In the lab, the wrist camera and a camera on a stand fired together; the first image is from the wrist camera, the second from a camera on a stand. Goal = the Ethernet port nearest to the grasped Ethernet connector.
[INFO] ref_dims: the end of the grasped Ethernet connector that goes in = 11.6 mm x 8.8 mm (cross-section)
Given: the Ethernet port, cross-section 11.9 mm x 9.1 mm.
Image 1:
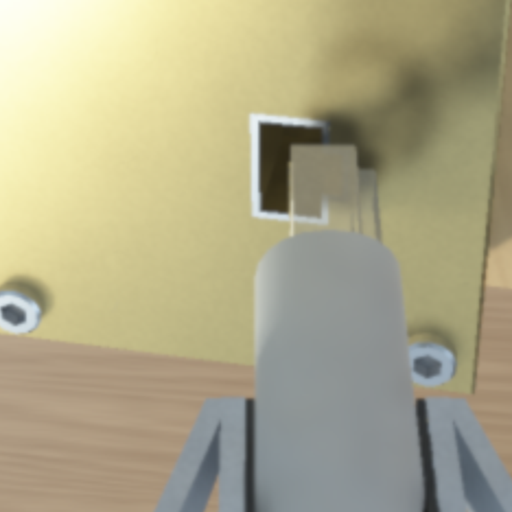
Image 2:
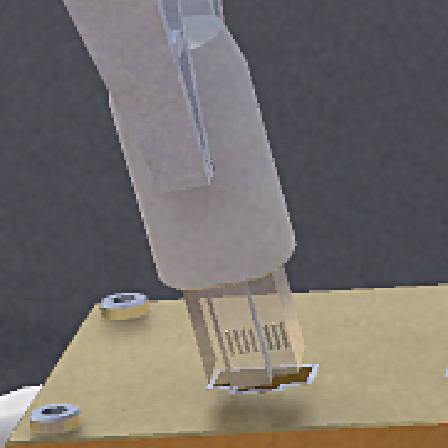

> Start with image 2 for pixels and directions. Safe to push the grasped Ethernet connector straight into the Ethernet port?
Not yet. Swing the grasped Ethernet connector's rear end 8.4 degrees right and 9.9 degrees away from the camera, pivoting on its tip. Shift the grasped Ethernet connector 0.5 mm right and 3.7 mm away from the camera. Then slide it straight in.
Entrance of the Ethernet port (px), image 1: (290, 170)
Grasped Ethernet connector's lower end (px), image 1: (321, 185)
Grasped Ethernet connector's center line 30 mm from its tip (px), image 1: (333, 413)
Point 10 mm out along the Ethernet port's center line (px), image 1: (272, 226)
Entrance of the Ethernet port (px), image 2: (263, 377)
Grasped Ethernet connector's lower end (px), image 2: (257, 367)
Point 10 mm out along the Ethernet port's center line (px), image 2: (254, 301)
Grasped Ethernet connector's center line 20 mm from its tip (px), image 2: (218, 227)
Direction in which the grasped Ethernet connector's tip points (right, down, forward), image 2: [0.26, 0.90, 0.35]
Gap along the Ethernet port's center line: 2.4 mm
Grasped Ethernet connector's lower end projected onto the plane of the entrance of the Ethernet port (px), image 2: (259, 386)
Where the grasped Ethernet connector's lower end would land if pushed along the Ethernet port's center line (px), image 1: (325, 172)
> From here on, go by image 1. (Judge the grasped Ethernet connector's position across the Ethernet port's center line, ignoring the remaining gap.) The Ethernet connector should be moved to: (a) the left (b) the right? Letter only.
a
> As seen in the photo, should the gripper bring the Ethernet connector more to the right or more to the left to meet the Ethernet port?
It should bring it more to the left.
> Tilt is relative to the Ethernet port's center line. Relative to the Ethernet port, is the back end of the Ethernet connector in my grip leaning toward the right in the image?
Yes
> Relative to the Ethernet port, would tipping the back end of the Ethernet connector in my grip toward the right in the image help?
No
